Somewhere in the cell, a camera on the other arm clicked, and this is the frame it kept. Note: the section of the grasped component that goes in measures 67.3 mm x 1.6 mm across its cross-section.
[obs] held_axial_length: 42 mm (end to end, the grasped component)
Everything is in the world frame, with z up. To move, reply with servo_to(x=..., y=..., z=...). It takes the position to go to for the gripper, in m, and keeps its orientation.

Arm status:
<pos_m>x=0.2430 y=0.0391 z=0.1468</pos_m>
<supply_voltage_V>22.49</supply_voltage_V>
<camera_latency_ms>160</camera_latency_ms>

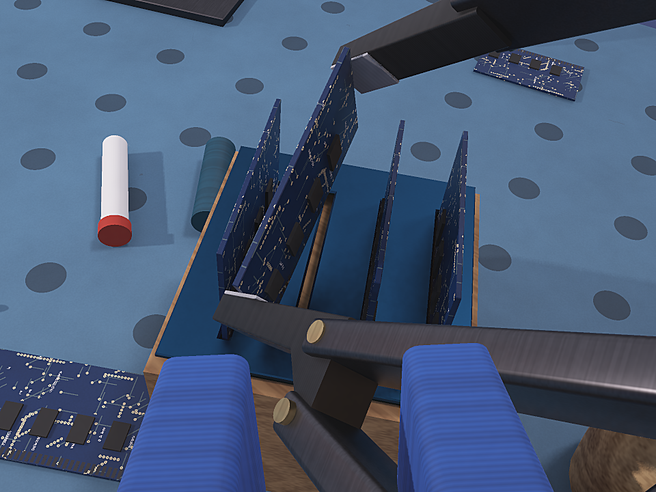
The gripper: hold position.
servo_to(x=0.2430, y=0.0391, z=0.1468)
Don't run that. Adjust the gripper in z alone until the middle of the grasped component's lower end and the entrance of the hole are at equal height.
servo_to(x=0.2430, y=0.0391, z=0.1282)
